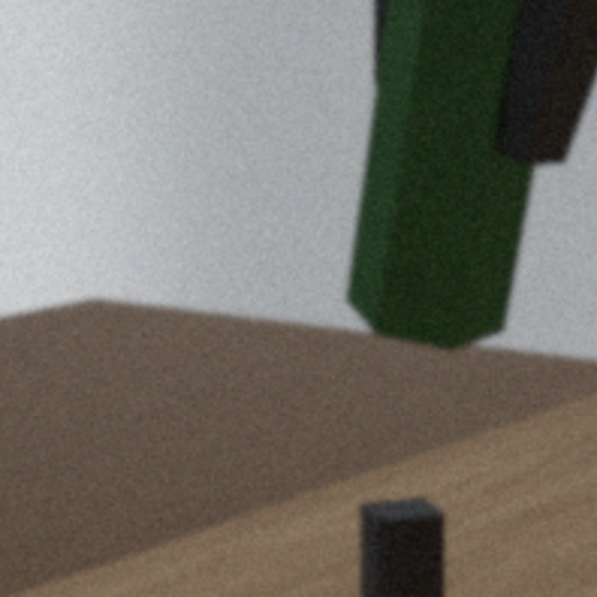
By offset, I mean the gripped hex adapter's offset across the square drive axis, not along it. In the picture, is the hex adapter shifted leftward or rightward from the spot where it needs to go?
It's shifted rightward.
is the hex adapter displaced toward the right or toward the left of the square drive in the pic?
toward the right
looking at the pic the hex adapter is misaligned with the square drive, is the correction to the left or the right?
to the left
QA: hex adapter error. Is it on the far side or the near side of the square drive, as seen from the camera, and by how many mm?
Near side, 5.8 mm
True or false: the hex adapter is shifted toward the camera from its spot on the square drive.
True
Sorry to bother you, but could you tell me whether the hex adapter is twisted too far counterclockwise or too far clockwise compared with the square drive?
Counterclockwise
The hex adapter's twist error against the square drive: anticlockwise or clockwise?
The twist error is anticlockwise.
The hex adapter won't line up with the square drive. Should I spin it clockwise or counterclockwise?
Spin it 4° clockwise.
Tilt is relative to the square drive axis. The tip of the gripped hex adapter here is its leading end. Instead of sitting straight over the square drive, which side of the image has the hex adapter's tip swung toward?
Left
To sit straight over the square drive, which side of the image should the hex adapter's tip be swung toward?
Right
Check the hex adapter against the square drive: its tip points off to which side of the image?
Left
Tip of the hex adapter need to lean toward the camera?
Yes
